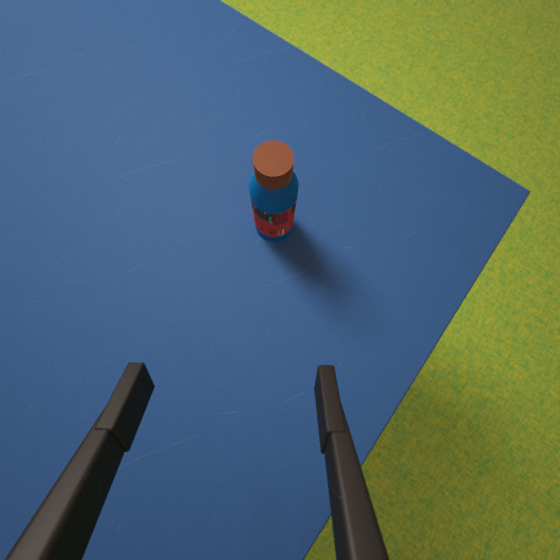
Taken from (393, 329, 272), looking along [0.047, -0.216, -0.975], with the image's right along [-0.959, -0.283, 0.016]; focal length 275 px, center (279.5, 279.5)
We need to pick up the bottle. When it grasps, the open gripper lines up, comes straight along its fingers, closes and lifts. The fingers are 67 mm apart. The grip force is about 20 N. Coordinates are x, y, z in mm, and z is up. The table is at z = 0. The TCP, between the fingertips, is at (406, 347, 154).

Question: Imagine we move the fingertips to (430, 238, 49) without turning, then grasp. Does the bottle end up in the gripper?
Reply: No.
